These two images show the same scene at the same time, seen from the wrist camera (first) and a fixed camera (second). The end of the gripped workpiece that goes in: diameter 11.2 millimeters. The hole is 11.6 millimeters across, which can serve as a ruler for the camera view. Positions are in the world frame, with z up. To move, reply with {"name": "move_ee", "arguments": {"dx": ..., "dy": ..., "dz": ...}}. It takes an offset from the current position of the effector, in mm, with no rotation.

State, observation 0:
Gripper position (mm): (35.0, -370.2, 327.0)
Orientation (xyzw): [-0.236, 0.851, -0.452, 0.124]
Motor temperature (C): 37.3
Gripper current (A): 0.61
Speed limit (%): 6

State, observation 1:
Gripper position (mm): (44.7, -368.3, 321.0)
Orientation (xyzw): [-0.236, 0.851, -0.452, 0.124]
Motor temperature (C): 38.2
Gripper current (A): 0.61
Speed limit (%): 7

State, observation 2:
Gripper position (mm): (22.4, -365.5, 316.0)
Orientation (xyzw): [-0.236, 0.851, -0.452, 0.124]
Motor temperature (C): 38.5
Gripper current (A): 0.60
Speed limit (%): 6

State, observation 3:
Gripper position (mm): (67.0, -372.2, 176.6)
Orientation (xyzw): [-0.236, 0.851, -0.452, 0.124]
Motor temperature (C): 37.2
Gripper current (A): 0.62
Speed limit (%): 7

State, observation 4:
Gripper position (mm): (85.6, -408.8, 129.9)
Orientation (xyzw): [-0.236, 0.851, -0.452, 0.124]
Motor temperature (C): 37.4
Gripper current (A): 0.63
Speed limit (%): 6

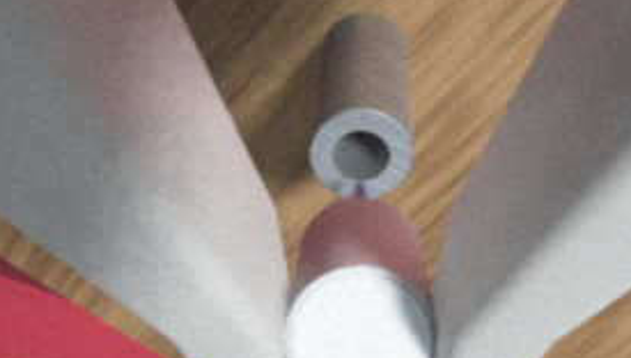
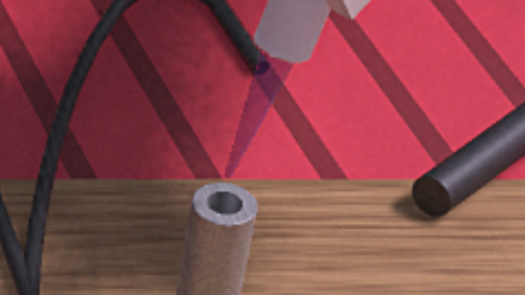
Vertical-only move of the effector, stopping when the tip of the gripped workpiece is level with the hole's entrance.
{"name": "move_ee", "arguments": {"dx": 0.0, "dy": 0.0, "dz": -11.1}}
